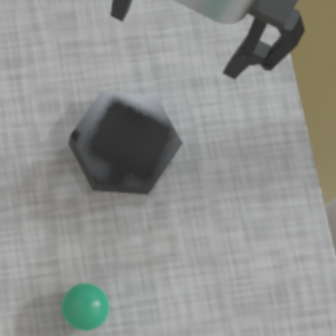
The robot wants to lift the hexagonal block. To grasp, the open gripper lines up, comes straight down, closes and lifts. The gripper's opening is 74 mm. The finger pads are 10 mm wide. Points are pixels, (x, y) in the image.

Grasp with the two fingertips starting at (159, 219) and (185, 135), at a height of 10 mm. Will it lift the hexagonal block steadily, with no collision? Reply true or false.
false
